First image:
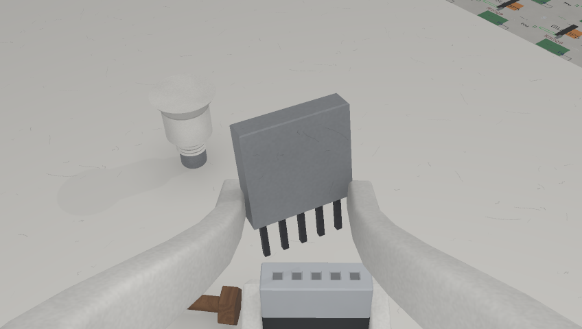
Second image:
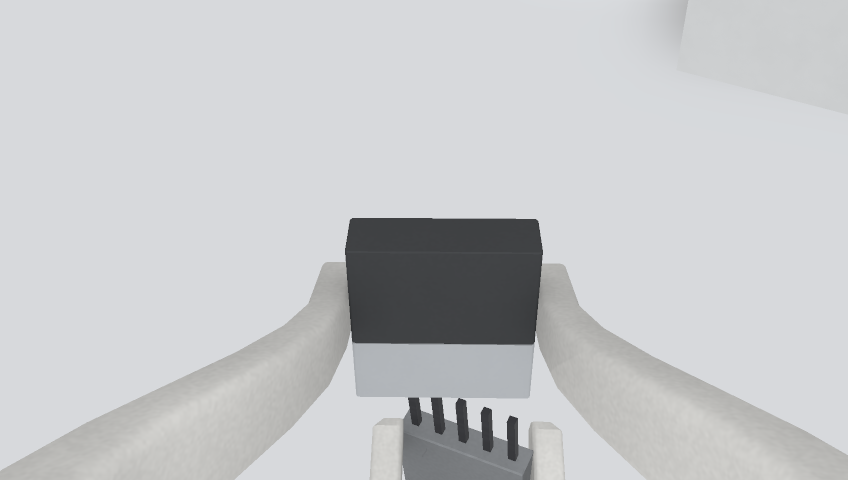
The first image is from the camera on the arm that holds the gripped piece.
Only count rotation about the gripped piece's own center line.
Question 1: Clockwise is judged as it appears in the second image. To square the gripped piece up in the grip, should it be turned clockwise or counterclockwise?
Counterclockwise
